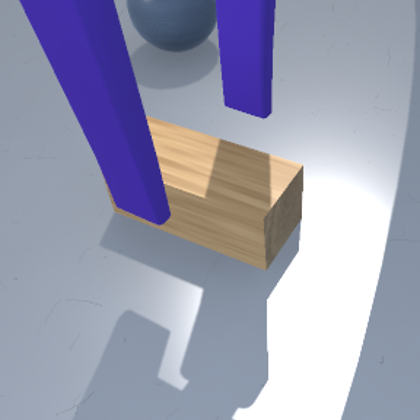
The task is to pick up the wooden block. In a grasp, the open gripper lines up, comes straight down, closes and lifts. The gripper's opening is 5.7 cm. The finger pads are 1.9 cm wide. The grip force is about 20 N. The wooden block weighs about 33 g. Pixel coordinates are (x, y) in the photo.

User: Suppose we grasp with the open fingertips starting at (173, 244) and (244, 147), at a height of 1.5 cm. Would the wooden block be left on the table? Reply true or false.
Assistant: false
